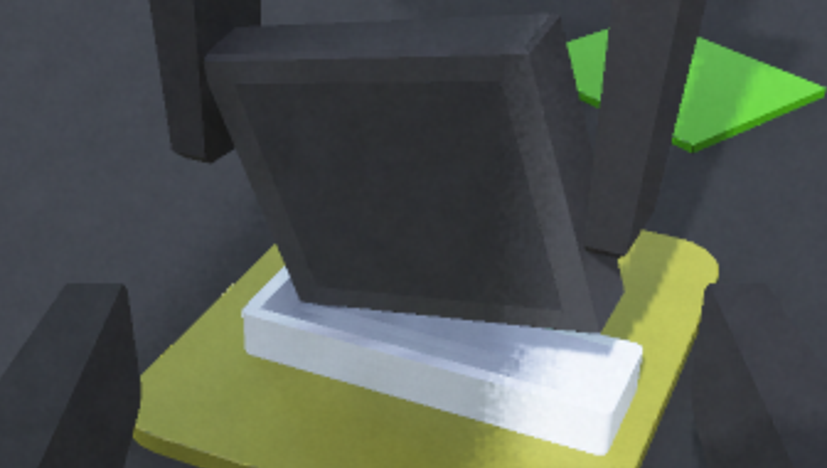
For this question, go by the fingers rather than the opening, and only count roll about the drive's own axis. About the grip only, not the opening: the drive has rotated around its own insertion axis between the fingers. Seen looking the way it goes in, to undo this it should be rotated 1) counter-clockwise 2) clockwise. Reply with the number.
1

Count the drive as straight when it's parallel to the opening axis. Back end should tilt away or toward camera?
away

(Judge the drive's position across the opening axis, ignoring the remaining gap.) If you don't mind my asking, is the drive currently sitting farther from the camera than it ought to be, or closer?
closer

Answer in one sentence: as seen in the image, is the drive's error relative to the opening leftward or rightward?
Its error is rightward.

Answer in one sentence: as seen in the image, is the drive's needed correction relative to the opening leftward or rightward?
Its needed correction is leftward.

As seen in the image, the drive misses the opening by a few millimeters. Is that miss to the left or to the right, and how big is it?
To the right, 2.6 mm

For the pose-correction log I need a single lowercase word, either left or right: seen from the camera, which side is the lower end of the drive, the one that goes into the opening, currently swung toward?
right

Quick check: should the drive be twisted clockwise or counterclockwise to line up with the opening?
counterclockwise

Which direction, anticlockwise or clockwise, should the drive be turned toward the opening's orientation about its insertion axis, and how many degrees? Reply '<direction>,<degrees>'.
anticlockwise,6

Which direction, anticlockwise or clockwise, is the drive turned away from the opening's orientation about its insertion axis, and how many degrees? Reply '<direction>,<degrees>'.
clockwise,6
